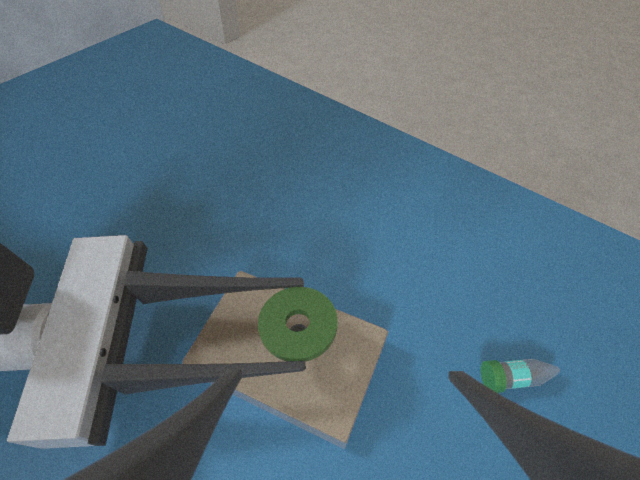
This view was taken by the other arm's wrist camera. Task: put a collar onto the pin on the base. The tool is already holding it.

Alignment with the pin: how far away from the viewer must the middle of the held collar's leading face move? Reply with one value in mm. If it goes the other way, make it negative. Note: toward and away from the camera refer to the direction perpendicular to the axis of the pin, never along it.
-0.4

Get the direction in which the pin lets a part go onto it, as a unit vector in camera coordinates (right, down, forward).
[0.03, 0.54, 0.84]

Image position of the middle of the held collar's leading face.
(298,325)

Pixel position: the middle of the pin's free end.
(298,332)

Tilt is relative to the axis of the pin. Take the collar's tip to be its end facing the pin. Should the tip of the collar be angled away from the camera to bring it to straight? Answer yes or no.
yes

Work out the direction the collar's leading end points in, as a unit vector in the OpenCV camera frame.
[0.02, 0.63, 0.78]

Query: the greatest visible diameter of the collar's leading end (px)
78 px

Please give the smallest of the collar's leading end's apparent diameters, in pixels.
70 px

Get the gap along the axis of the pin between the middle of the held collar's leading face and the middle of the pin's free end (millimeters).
11.9 mm

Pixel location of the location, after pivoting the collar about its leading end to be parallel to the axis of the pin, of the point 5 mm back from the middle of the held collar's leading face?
(297,322)

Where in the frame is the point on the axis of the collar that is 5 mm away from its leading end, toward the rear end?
(297,321)

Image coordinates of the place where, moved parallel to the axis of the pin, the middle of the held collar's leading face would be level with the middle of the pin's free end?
(299,331)
